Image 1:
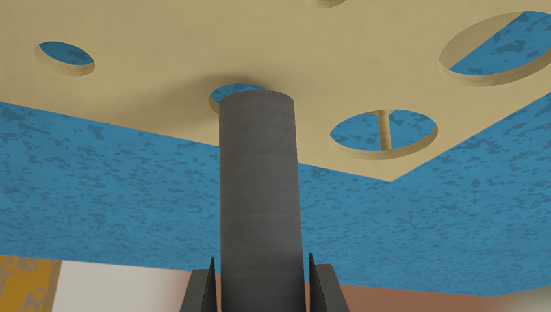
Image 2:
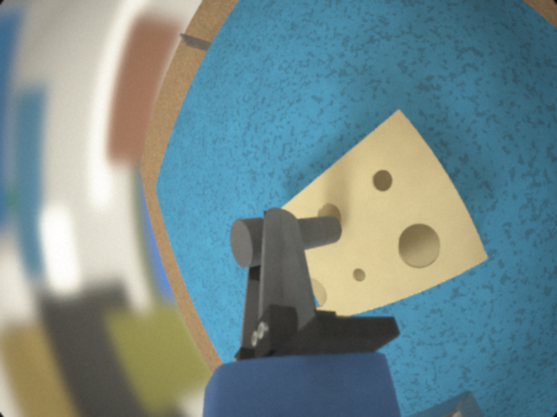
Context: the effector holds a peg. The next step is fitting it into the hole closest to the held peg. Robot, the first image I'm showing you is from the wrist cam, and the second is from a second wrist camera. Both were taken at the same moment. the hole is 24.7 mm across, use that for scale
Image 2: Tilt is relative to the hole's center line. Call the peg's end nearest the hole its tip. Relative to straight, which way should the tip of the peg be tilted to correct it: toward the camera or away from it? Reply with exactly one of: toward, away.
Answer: away
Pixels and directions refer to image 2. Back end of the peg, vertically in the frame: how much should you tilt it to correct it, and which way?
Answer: 6°, down
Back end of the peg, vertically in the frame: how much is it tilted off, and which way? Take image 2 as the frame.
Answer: 6°, up
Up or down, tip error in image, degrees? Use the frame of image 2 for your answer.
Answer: Down 6°
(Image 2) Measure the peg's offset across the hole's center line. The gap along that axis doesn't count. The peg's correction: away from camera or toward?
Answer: Away from the camera.
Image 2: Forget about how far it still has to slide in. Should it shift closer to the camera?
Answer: No
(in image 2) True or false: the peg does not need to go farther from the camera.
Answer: False
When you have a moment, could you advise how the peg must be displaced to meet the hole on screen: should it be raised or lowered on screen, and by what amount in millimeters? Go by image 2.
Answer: Raised, 10.9 mm
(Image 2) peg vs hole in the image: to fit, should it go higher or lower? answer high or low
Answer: high
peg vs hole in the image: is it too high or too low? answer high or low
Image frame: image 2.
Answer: low
